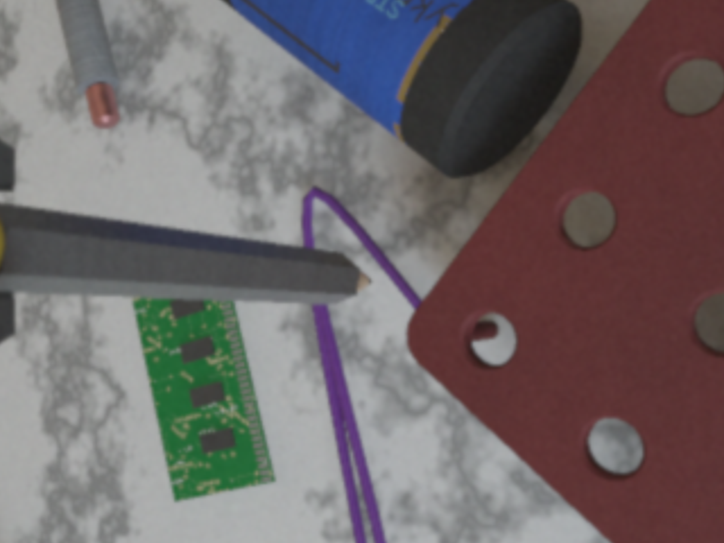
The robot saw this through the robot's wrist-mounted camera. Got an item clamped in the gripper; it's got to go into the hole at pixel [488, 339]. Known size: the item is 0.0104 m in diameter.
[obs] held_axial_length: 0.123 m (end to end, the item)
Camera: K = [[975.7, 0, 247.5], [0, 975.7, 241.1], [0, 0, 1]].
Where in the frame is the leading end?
(369, 281)

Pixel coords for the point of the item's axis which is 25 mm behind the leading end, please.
(316, 276)

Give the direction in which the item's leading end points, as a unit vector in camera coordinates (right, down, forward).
[0.51, 0.07, 0.86]

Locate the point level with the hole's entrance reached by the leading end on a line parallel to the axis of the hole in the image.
(405, 281)

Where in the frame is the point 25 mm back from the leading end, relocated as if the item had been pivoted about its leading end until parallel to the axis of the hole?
(309, 281)

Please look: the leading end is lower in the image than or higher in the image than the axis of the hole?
higher

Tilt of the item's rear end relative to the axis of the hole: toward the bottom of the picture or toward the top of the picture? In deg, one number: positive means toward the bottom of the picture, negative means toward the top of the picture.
-1.9

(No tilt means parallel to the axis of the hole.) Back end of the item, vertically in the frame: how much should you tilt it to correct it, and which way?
1.9°, down

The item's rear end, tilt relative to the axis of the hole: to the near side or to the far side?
near side

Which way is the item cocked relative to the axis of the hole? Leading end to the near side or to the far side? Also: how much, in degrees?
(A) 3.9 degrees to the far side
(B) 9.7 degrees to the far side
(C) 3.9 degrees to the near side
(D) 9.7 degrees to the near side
A

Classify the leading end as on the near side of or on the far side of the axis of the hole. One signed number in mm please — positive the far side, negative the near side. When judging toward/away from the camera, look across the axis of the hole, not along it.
18.1

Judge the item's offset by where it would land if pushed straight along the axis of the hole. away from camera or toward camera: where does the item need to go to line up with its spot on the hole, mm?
toward camera, 18.1 mm

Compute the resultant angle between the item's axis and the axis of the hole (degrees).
4.3
